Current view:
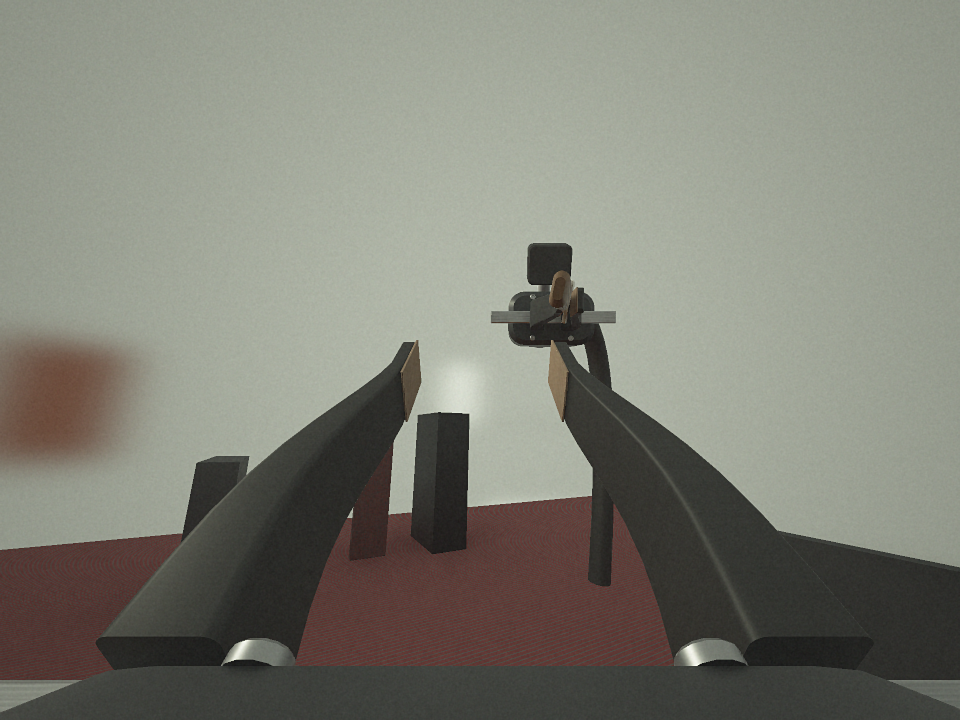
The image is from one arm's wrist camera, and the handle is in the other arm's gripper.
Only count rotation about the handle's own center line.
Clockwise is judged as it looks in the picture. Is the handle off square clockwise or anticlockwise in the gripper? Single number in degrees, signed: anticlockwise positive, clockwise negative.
-10.7
